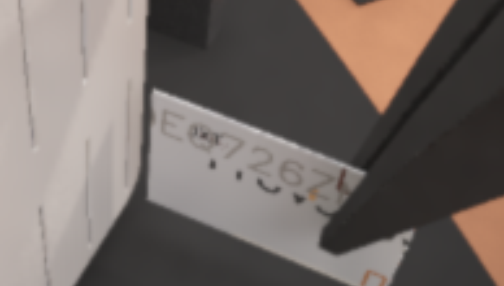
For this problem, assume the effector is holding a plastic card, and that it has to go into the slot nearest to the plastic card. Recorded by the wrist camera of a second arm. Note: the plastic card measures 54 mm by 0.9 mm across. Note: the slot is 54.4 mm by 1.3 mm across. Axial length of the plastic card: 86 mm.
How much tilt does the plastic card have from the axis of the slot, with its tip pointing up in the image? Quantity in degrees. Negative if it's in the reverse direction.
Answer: 0
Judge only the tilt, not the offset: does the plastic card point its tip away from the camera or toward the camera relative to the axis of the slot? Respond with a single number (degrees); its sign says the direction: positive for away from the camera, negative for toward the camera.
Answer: 0
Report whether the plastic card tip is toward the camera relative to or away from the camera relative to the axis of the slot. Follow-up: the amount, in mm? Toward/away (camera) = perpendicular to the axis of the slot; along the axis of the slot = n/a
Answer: Can't tell exactly from this view: somewhere between 7 mm toward and 6 mm away. I'd look again from closer, or from another side.
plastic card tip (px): (150, 148)
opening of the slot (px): (127, 139)
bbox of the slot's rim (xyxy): [125, 82, 129, 189]
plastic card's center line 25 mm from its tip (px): (222, 177)
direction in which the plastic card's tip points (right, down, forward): [-0.88, -0.38, 0.27]
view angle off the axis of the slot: 74°
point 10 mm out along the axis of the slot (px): (155, 150)
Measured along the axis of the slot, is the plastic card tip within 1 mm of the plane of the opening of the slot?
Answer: no
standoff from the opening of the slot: 8 mm
